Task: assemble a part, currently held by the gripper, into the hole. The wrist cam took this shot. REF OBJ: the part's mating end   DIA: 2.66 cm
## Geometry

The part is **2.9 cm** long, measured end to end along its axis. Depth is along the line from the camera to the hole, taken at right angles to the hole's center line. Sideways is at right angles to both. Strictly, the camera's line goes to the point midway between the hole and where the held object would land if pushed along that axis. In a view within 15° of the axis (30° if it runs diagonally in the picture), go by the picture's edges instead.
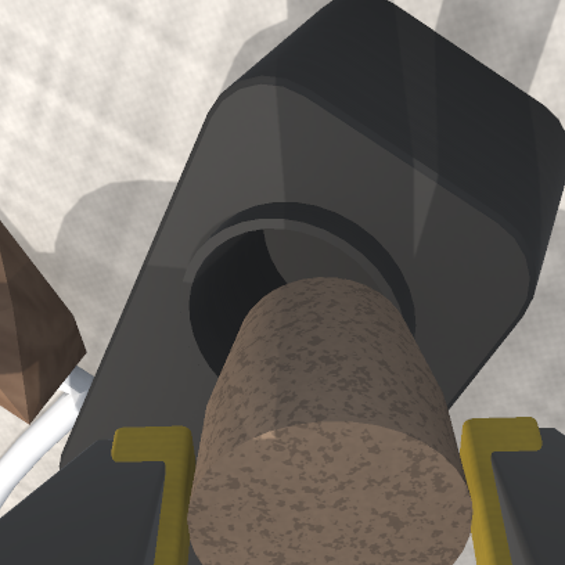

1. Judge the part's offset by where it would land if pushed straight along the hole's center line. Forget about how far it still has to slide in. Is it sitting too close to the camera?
Yes
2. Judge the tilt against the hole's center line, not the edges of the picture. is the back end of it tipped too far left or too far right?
right
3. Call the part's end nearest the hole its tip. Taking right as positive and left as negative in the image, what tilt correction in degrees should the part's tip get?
19°
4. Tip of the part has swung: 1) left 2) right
1
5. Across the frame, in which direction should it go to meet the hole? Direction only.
left
